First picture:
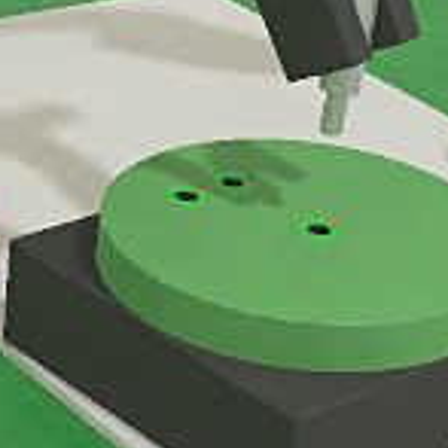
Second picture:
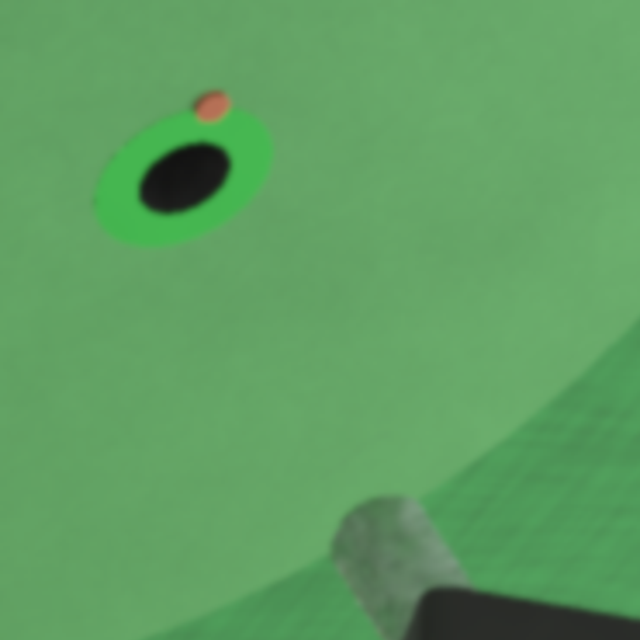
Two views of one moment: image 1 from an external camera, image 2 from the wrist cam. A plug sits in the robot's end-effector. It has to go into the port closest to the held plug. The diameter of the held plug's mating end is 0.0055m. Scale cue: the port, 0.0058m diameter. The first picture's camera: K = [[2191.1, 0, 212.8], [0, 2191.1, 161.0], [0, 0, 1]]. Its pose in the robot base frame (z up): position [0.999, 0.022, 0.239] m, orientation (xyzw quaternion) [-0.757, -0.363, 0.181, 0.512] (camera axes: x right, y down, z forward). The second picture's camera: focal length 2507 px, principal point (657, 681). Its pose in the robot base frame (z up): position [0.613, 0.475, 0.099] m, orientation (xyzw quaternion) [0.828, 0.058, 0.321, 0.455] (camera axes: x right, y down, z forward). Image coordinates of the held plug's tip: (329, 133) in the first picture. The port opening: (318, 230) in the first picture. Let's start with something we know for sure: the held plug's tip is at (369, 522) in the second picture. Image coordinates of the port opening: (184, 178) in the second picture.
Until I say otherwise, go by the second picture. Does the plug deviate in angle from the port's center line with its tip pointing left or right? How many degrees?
3.0° left
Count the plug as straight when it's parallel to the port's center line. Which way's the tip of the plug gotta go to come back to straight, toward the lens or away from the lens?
Toward
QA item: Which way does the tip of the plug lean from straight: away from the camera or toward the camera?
The tip leans 5.6° away from the camera.
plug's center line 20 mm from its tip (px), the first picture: (345, 53)
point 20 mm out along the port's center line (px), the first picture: (328, 154)
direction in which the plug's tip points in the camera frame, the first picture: [-0.17, 0.93, 0.33]
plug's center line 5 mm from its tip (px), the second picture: (412, 588)
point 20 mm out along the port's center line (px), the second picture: (334, 443)
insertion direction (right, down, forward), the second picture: [-0.48, -0.79, 0.38]
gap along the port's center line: 25.4 mm
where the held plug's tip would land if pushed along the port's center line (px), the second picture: (175, 179)
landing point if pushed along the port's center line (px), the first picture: (317, 229)
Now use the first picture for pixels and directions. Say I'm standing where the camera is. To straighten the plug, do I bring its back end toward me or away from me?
Toward
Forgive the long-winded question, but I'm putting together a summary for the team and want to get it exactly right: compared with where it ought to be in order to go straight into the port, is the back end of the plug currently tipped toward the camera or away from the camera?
Away
